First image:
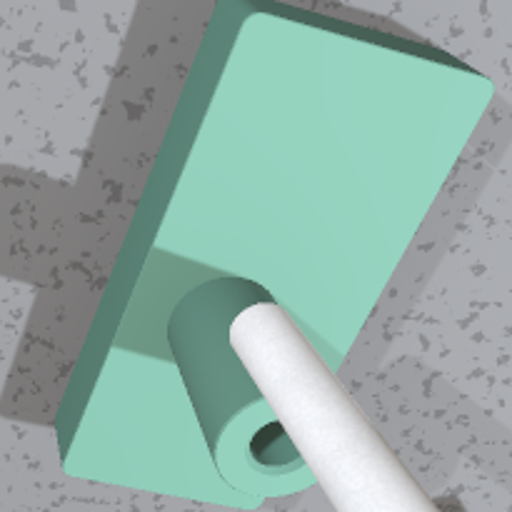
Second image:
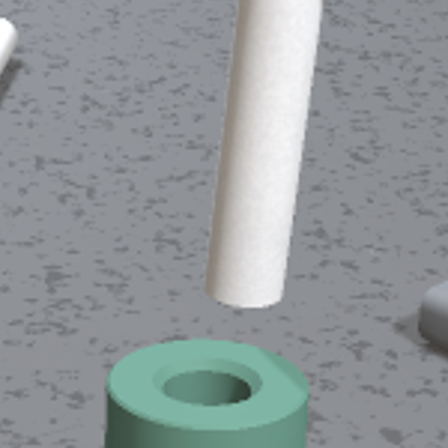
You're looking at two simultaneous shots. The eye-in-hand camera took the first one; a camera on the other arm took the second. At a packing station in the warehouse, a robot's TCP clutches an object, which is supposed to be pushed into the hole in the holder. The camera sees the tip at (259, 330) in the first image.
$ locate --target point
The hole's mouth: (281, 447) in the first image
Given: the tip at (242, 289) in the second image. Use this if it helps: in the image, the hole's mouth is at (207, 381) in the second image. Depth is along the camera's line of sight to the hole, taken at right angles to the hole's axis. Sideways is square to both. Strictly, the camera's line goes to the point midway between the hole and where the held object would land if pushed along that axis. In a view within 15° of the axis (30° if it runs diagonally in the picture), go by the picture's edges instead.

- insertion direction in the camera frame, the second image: [-0.02, 0.89, 0.46]
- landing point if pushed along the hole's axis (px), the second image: (242, 293)
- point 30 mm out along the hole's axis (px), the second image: (216, 154)
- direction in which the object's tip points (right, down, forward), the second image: [-0.09, 0.87, 0.49]
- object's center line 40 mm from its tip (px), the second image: (279, 6)
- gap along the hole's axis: 0.6 mm
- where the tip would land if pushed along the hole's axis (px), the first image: (258, 328)
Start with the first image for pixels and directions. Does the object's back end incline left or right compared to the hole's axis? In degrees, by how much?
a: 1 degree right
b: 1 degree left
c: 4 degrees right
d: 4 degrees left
c
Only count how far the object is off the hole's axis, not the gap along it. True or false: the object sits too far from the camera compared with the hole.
False
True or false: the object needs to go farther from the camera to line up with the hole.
True
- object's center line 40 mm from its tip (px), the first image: (361, 475)
